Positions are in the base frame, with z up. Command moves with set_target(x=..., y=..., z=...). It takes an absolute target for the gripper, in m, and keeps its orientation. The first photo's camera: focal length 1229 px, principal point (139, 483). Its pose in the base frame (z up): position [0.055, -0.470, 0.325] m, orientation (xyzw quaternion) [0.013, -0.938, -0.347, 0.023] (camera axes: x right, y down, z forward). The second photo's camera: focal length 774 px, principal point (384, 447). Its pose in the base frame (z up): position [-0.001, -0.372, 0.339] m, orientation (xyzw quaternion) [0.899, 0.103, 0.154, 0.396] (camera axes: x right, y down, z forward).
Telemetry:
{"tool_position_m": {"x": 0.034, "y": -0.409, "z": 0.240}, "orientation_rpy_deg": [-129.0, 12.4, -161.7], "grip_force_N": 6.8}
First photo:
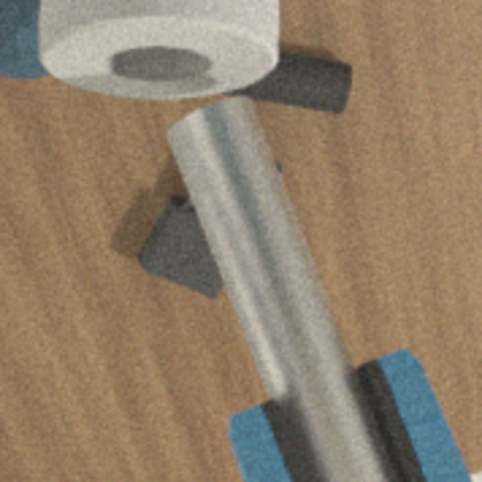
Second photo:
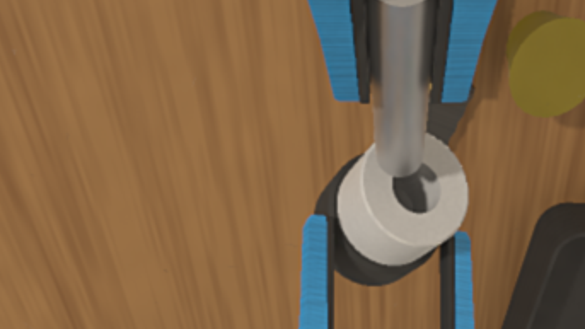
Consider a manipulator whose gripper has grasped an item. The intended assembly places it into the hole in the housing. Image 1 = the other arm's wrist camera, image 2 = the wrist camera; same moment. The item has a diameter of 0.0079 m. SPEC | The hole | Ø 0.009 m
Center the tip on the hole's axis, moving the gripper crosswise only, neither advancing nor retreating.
set_target(x=0.039, y=-0.411, z=0.243)

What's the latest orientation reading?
[-129.0, 12.4, -161.7]
